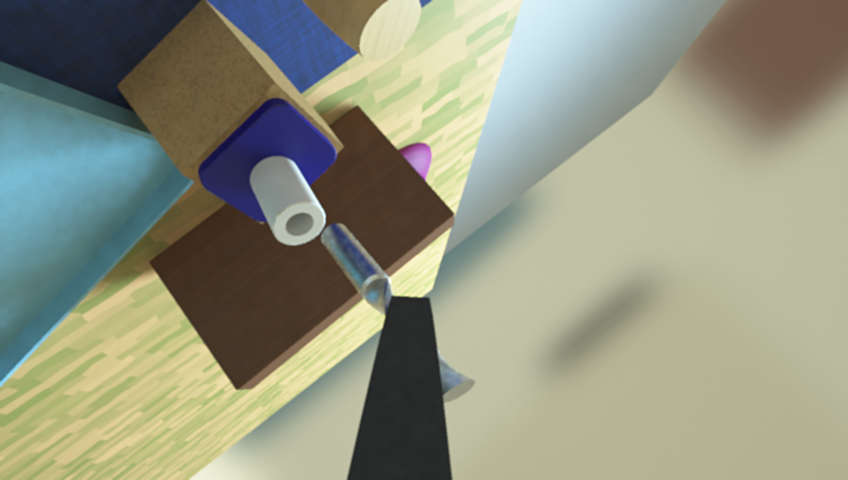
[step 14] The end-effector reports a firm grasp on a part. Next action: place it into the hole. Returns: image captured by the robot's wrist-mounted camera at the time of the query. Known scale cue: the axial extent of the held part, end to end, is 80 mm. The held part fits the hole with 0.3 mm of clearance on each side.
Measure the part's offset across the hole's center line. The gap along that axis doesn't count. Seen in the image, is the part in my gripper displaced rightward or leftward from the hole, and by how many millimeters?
Rightward, 8.4 mm

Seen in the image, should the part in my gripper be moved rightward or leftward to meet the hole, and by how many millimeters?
Leftward, 8.4 mm

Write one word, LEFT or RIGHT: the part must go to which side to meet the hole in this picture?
LEFT

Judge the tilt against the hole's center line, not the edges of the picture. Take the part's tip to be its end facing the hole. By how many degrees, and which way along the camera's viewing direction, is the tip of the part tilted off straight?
11° away from the camera

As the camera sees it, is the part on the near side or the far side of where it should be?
the far side
